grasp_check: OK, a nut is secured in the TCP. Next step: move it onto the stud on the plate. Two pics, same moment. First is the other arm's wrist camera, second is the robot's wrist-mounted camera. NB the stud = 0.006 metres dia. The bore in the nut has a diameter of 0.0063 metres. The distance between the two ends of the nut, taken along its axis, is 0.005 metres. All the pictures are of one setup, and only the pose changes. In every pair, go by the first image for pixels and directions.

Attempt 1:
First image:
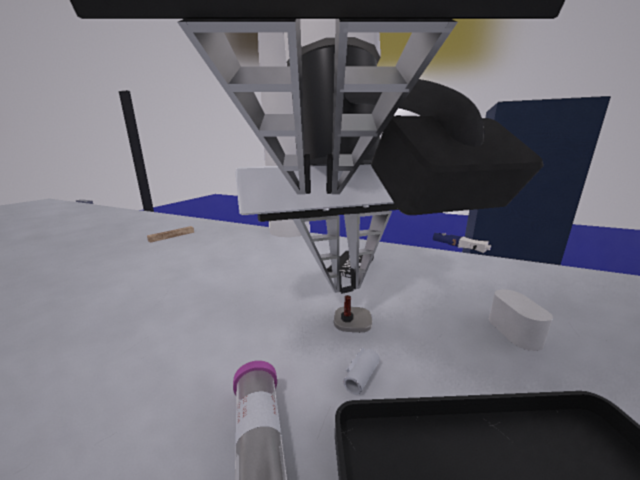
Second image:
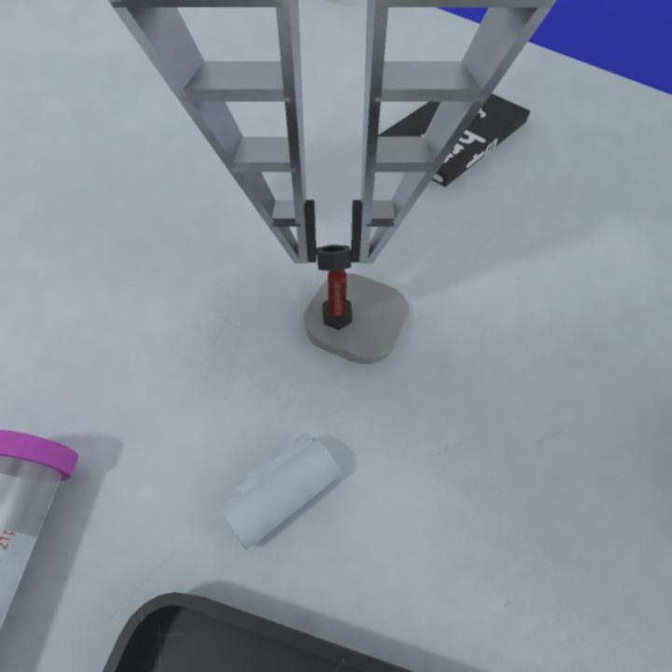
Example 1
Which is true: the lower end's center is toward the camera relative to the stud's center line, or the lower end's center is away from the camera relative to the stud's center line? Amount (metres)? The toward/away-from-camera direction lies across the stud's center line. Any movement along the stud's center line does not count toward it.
toward, 0.0011 m
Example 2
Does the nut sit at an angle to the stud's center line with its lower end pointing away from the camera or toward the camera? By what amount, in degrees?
toward, 28 deg
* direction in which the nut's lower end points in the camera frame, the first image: [0.22, 0.96, -0.17]
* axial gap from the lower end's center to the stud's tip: 0.0046 m

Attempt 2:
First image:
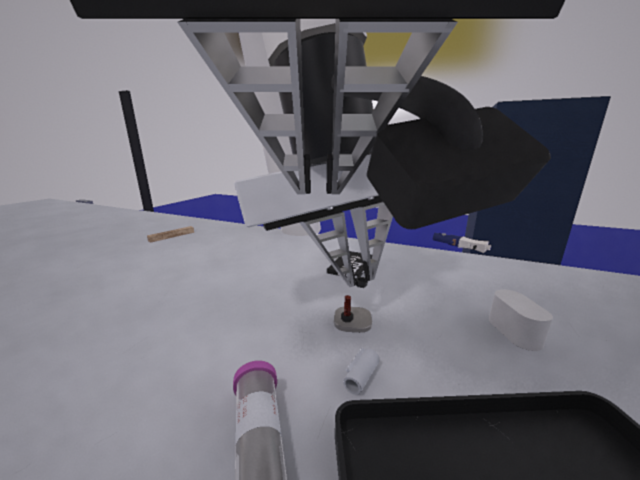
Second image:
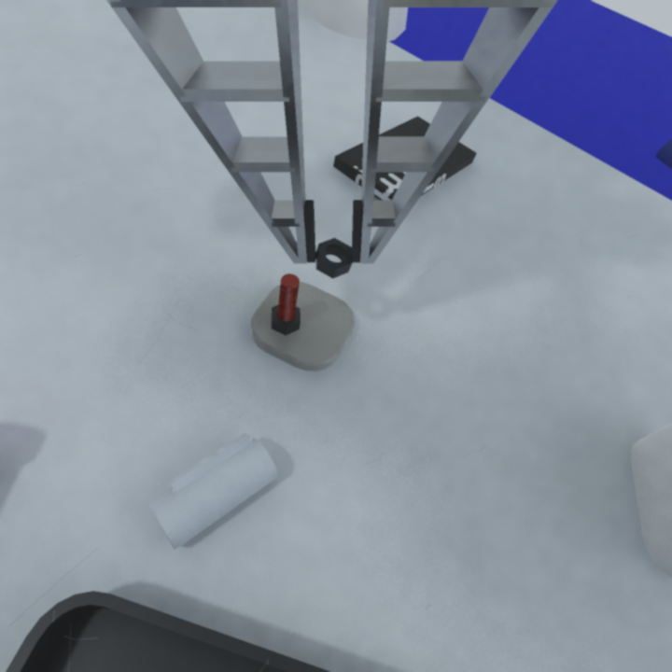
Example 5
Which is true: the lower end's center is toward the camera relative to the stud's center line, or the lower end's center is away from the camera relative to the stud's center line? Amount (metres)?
away, 0.0048 m
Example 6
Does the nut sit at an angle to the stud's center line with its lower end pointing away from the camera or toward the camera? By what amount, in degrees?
away, 5 deg
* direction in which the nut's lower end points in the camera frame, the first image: [-0.10, 0.91, 0.41]
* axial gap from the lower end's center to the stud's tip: 0.0094 m

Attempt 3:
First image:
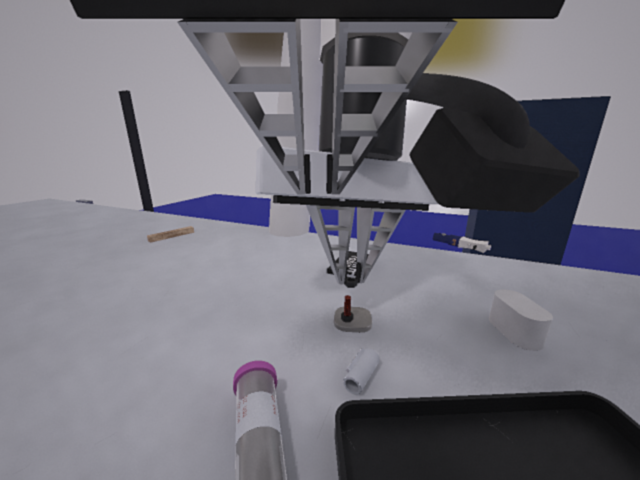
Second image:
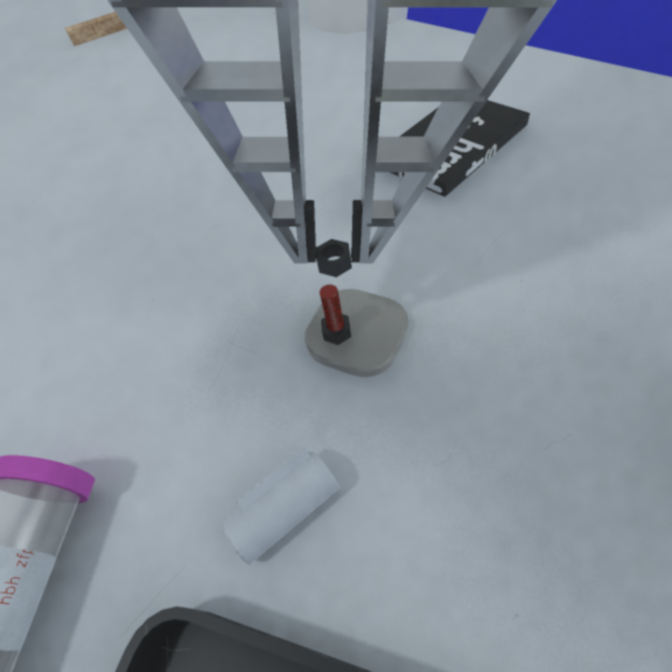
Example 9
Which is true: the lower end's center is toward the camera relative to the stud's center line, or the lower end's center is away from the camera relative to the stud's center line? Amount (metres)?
away, 0.0028 m
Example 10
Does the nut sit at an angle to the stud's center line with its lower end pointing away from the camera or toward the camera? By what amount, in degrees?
0 deg
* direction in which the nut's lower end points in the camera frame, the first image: [0.00, 0.95, 0.33]
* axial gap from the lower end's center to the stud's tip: 0.0095 m

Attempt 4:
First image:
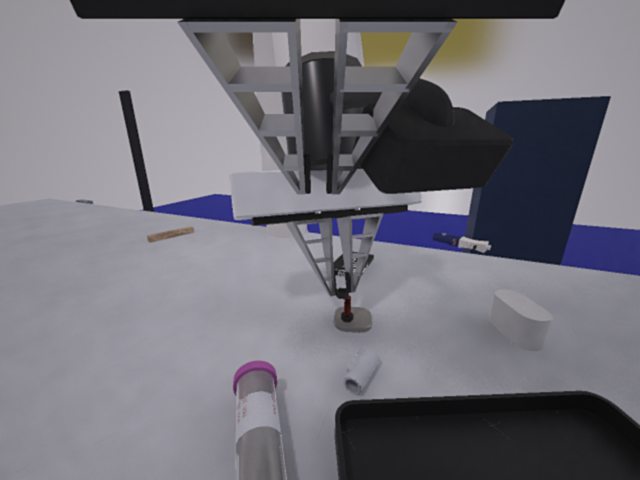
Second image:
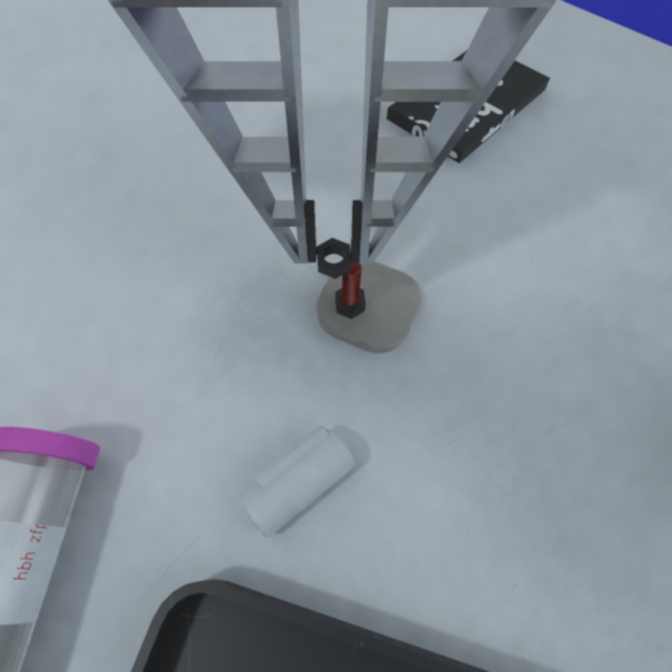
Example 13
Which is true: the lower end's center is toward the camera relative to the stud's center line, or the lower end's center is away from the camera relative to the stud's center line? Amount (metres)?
toward, 0.0023 m
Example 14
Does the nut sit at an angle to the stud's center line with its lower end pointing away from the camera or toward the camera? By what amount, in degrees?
away, 3 deg
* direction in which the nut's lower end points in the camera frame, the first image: [-0.01, 0.92, 0.38]
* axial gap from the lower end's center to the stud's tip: 0.0017 m
